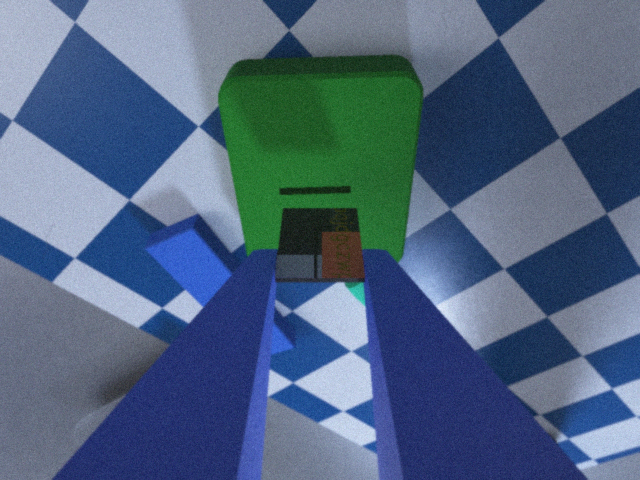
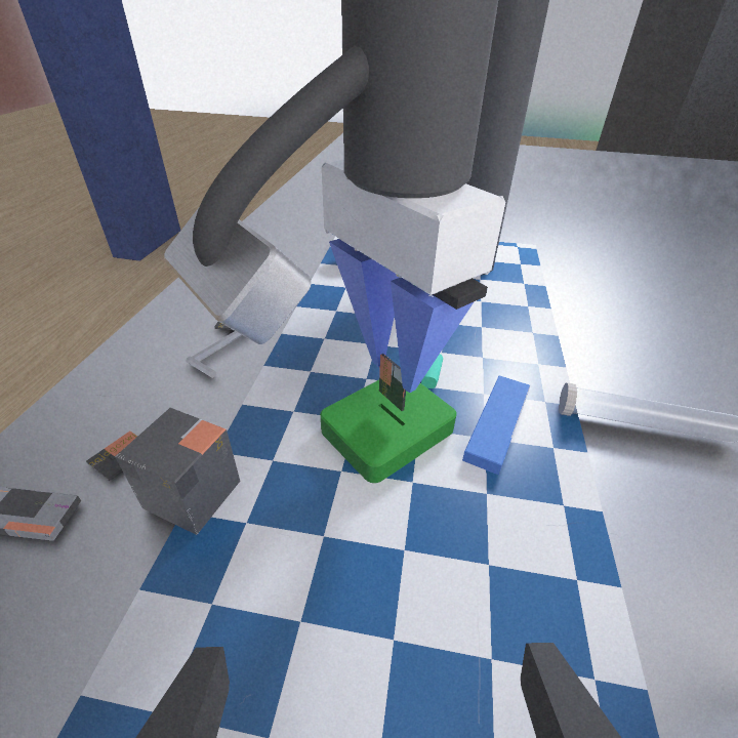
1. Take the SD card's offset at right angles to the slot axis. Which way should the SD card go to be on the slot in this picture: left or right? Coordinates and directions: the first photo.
left

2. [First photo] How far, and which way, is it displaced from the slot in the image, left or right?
1.7 mm right

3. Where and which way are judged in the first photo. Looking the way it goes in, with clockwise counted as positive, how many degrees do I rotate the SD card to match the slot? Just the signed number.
-2
